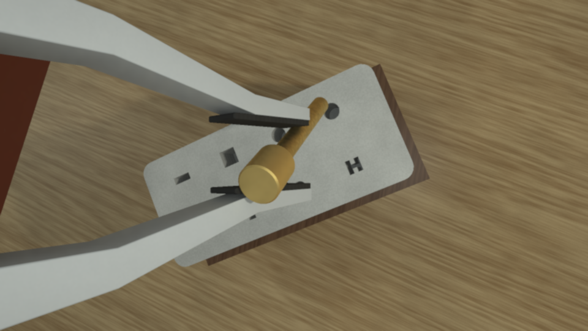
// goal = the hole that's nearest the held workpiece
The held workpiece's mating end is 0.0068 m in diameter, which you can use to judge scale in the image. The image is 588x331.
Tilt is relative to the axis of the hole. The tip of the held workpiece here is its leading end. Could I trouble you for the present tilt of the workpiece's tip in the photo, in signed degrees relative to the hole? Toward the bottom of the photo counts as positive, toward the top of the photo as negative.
-26.5°
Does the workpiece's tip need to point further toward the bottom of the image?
Yes
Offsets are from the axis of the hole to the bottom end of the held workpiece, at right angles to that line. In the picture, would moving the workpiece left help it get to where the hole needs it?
No
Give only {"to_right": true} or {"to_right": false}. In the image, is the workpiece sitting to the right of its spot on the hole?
{"to_right": false}
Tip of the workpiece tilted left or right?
Right
